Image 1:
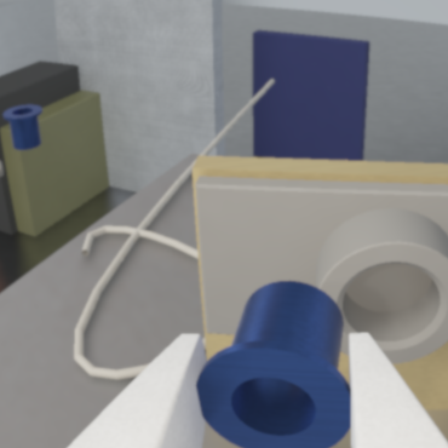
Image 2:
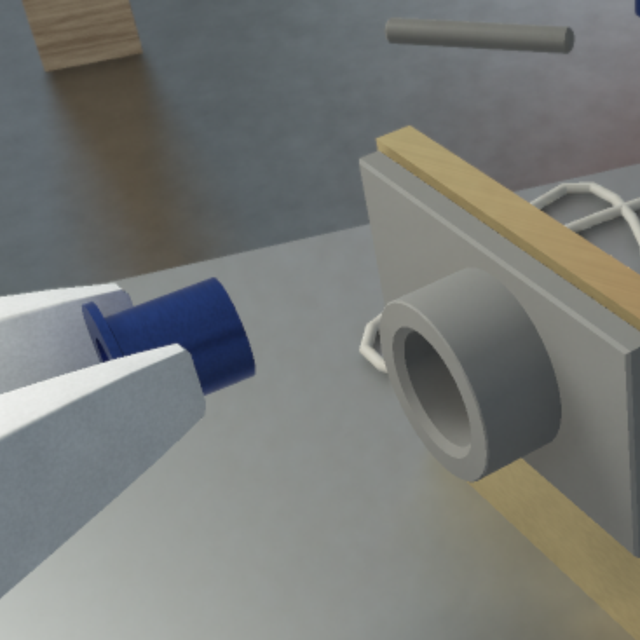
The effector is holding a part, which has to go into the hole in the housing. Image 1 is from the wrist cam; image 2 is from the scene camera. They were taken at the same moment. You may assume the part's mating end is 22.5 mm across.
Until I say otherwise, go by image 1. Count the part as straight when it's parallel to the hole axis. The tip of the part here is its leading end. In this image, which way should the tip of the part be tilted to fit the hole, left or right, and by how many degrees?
Left, 5 degrees
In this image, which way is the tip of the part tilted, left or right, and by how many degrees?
Right, 5 degrees
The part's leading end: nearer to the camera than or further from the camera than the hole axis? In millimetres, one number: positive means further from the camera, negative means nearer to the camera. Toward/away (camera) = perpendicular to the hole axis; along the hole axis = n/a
-20.3
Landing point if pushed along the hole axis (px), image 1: (299, 249)
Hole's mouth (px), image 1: (392, 308)
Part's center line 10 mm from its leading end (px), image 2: (188, 344)
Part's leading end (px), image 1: (293, 321)
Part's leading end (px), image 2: (233, 327)
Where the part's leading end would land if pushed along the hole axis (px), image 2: (357, 272)
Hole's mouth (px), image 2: (431, 393)
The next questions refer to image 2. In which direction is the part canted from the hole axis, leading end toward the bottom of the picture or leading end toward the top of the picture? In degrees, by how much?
Down, 3°
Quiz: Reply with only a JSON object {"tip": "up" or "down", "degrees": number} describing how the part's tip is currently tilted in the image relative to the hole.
{"tip": "down", "degrees": 3}
